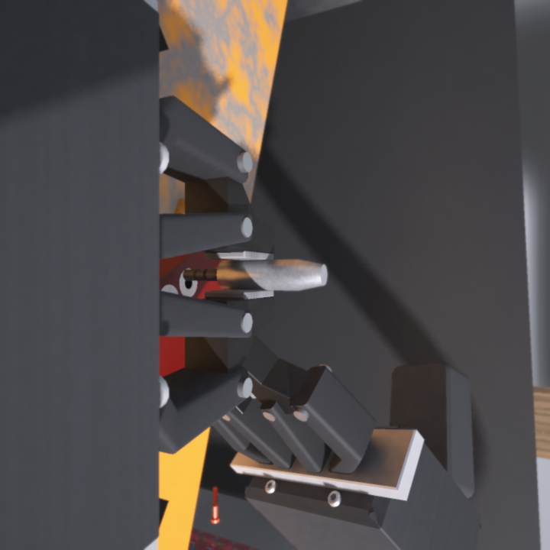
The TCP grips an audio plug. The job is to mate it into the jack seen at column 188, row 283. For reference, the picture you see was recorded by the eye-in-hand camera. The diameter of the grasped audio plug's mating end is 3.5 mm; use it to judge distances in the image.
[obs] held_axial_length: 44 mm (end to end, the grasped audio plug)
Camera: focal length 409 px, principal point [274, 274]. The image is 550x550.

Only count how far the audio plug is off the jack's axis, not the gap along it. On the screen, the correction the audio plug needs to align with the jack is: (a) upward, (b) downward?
(b) downward
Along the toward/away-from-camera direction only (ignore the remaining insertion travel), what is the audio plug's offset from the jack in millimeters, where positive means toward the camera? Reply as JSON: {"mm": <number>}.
{"mm": 5.4}
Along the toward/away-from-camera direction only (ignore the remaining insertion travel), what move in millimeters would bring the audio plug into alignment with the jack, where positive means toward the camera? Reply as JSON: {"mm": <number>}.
{"mm": -5.4}
